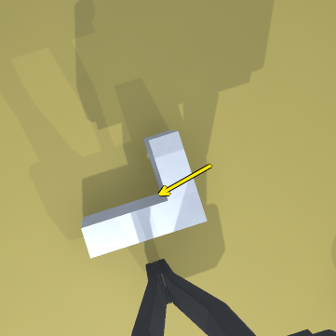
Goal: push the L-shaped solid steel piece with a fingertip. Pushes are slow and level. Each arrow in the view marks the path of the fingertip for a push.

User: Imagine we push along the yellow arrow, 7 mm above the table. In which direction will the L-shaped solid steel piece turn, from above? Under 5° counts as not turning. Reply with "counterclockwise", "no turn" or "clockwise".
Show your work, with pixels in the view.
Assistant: The push goes from (210, 165) to (160, 194).
In the view, it goes mostly left.
The center of mass is at (150, 200).
The push's line passes through the center of mass.
Pushing left, through the center of mass, slides it with almost no turn.
Answer: no turn
